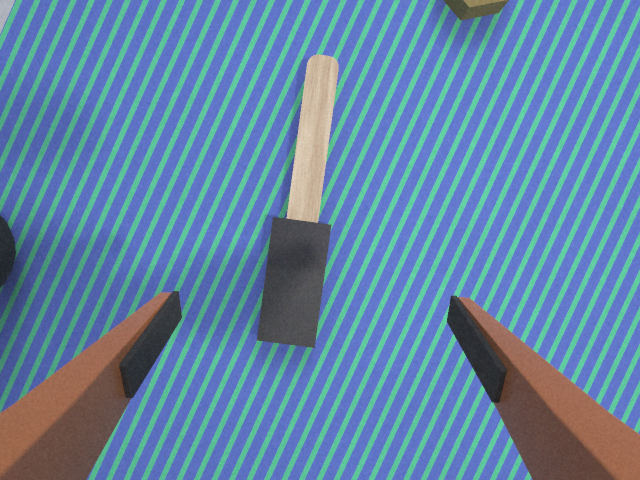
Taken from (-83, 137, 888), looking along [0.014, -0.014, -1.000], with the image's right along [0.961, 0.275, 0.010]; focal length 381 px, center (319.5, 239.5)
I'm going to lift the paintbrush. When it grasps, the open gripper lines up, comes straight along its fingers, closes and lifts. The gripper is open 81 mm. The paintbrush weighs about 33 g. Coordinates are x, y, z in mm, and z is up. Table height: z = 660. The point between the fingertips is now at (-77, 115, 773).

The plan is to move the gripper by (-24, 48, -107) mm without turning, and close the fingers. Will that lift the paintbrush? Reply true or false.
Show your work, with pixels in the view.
Open fingertips: (228, 178) and (367, 181)
Their height above the table: 7 mm
Way in: clear.
The fingers overlap it by 7 mm from their tips.
Width at the pads: 17 mm
Once gripped, the pads press on it head-on.
Weight: about 33 g
Center of mass: (302, 219)
The pads can hold that.
Answer: true

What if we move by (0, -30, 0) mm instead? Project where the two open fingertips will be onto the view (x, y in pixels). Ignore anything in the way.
(154, 399) and (420, 402)
